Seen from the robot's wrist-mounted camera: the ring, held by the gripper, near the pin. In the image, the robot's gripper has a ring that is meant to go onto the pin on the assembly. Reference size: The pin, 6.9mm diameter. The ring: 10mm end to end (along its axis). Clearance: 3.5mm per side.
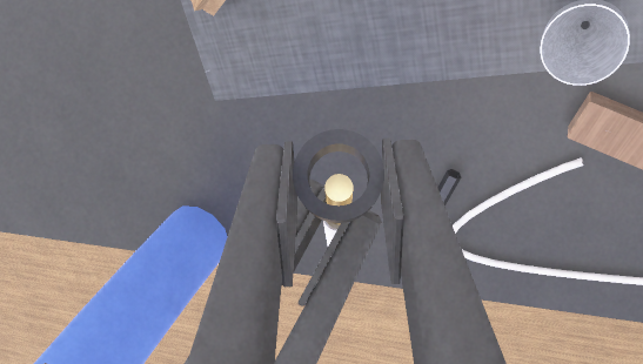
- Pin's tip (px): (338, 187)
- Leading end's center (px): (338, 180)
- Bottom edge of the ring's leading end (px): (338, 223)
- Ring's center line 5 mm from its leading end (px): (338, 177)
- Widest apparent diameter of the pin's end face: 28 px
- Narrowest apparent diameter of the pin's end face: 27 px
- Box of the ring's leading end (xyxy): [296, 138, 381, 222]
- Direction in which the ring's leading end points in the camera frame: [0.04, 0.03, 1.00]
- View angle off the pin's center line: 13.4°

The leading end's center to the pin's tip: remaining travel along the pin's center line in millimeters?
Hard to tell when looking along the axis: roughly 0 to 7 mm. A side view would settle it.
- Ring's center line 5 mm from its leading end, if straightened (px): (338, 175)
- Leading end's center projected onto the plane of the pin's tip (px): (338, 181)

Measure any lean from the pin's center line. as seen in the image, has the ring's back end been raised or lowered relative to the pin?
it's been lowered.

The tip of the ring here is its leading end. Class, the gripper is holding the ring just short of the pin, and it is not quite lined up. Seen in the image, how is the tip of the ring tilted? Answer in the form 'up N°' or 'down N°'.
up 6.6°

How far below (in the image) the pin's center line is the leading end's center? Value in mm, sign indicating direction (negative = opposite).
-1.5

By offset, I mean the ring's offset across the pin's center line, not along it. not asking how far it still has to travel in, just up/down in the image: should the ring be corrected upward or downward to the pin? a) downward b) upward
a
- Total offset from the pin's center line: 1.5 mm
